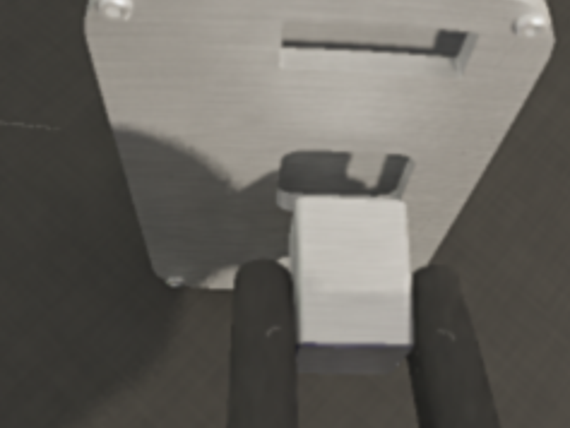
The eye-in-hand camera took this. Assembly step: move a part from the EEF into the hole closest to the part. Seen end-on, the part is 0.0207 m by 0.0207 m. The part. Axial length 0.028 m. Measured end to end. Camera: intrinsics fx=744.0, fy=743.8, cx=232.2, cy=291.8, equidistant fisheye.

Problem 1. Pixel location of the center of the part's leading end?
(345, 220)
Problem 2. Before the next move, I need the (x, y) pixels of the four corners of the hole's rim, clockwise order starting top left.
(281, 149), (419, 155), (394, 214), (275, 210)
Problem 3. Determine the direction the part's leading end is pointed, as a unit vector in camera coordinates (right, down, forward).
[0.03, -0.94, 0.33]
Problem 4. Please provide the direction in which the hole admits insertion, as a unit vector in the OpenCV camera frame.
[0.03, -0.94, 0.33]
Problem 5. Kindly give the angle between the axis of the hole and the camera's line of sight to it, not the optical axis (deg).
62.2°
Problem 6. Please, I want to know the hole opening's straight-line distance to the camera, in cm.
15.0 cm
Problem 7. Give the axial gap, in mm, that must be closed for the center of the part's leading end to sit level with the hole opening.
8.6 mm
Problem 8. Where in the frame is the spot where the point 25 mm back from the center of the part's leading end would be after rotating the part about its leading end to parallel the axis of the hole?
(347, 344)
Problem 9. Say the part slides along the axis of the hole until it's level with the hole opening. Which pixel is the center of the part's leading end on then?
(343, 181)
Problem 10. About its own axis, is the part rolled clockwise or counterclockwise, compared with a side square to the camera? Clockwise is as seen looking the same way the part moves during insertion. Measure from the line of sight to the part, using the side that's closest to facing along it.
Clockwise
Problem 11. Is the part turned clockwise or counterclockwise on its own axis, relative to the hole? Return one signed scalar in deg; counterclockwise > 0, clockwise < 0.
0.0
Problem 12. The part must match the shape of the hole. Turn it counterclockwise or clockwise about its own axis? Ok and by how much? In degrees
0.0°
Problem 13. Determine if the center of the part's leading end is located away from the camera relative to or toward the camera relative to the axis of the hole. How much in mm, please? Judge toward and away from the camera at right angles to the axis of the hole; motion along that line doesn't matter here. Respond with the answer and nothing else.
Toward, 1.2 mm
